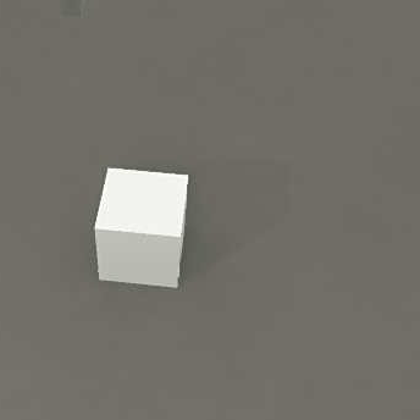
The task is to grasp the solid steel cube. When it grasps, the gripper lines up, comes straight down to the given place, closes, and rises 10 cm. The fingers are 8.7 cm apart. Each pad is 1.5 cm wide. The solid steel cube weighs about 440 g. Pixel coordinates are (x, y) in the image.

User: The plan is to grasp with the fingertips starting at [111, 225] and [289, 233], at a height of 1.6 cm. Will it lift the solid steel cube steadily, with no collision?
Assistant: No.
